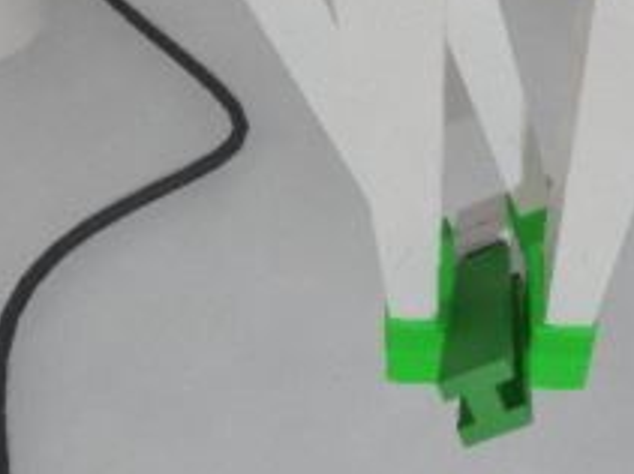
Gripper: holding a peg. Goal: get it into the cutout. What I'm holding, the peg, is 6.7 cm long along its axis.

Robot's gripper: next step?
It's lined up and straight, so slide it straight in.
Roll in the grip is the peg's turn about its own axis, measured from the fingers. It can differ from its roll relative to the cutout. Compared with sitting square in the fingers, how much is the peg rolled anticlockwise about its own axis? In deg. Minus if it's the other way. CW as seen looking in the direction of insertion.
25
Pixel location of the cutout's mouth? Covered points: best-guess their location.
[490, 271]
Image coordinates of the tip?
[490, 276]
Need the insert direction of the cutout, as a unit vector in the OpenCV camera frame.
[0.05, -0.36, 0.93]
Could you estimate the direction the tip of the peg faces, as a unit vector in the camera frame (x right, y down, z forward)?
[0.05, -0.36, 0.93]
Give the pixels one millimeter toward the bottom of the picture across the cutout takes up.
5.1
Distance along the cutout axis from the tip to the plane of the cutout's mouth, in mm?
Hard to tell when looking along the axis: about 0 to 10 mm. A look from the side would settle it.
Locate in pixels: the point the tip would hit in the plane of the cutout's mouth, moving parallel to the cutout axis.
[490, 271]
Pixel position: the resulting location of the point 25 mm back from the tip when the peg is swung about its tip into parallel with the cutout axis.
[488, 313]
